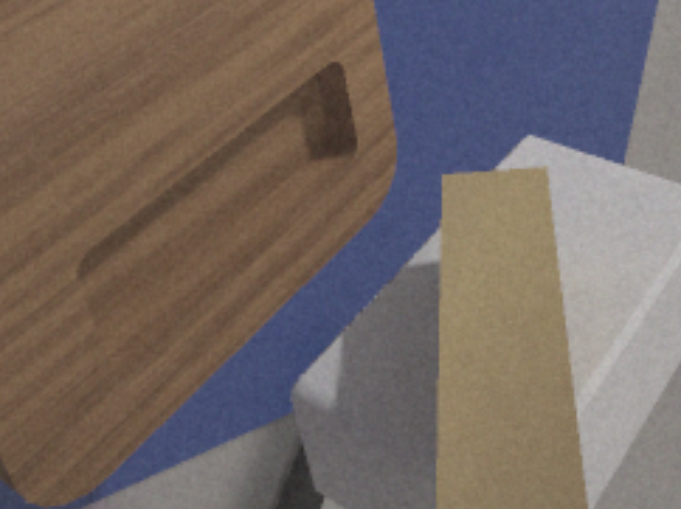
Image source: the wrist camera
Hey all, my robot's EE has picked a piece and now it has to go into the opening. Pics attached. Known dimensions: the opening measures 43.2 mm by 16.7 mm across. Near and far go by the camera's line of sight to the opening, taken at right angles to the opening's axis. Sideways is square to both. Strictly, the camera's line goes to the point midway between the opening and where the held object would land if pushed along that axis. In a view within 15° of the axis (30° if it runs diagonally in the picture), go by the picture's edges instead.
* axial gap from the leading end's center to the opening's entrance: 28.9 mm
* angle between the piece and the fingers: 55 degrees
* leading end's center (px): [430, 294]
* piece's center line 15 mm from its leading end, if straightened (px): [555, 351]
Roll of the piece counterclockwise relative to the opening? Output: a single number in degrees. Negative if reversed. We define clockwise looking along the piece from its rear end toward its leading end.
0
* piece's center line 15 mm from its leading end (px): [555, 350]
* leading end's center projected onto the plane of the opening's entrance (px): [236, 206]
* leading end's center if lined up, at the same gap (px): [431, 288]
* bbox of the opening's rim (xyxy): [70, 53, 360, 375]
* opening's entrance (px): [237, 201]
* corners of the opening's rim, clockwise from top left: [70, 264], [340, 53], [360, 154], [114, 375]
